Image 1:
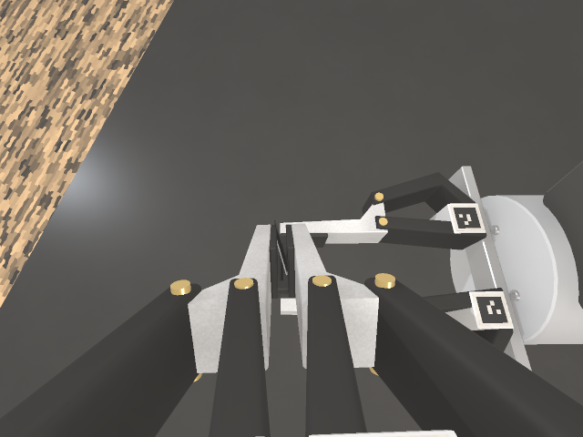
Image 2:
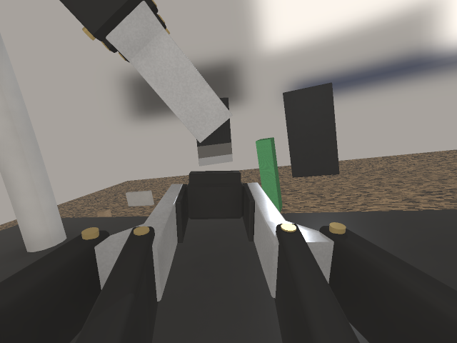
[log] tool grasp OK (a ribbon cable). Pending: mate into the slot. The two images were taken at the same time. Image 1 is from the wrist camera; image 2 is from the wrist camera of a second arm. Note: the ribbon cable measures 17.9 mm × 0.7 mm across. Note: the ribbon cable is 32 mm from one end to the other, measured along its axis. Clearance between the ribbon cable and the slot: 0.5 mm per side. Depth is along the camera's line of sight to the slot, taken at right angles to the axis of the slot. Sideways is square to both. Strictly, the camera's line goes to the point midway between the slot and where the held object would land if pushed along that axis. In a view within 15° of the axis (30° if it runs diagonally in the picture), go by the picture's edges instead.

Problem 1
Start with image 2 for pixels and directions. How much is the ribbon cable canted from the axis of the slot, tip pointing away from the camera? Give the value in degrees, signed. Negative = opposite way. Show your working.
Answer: If it were straight, the ribbon cable would be seen about 83° from end-on
It's seen about 78° from end-on
Its back end leans 83 - 78 = 5° toward the camera, so its tip points away from the camera
So: 5
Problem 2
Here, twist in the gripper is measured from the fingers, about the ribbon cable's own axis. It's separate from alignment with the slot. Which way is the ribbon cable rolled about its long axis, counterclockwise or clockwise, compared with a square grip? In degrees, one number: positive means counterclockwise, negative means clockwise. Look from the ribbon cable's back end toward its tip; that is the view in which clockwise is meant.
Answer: 14
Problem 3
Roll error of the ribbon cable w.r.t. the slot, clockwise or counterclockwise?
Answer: Counterclockwise
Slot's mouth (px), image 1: (281, 261)
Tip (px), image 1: (281, 257)
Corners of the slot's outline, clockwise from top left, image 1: (279, 242), (282, 242), (283, 280), (279, 280)
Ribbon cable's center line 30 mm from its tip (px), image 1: (281, 241)
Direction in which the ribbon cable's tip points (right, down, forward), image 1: [0.01, 0.32, 0.95]
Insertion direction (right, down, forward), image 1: [0.10, 0.39, 0.92]
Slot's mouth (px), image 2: (214, 172)
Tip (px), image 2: (216, 163)
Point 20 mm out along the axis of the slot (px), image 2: (214, 133)
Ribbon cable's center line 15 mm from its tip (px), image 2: (213, 134)
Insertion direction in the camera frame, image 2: [0.01, 0.99, 0.15]
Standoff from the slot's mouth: 4.4 mm
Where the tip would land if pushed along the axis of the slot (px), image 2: (216, 172)
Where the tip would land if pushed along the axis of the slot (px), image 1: (282, 259)
